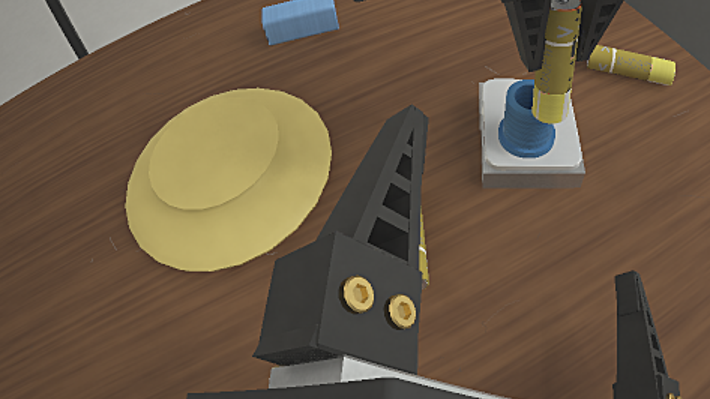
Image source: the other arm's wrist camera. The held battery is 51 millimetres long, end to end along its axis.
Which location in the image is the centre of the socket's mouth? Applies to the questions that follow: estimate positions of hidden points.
(532, 96)
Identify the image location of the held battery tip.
(549, 112)
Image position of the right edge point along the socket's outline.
(550, 100)
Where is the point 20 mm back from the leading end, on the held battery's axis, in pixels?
(554, 71)
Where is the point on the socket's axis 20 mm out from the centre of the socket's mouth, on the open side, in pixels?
(537, 61)
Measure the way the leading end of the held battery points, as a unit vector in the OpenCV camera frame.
[0.04, 0.67, 0.74]
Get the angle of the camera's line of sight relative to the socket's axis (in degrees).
46
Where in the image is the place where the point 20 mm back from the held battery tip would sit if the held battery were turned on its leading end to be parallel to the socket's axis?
(556, 75)
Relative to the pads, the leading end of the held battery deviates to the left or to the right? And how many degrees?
1 degree left
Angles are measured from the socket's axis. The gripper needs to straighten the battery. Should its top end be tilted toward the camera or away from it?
toward
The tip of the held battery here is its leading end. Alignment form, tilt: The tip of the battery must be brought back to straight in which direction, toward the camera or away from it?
The tip must be brought back 7° away from the camera.
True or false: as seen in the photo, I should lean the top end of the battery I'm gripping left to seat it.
False
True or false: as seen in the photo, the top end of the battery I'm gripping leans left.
True
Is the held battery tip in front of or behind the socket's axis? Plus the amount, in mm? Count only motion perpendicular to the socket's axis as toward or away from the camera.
12.5 mm in front
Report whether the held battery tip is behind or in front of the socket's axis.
In front
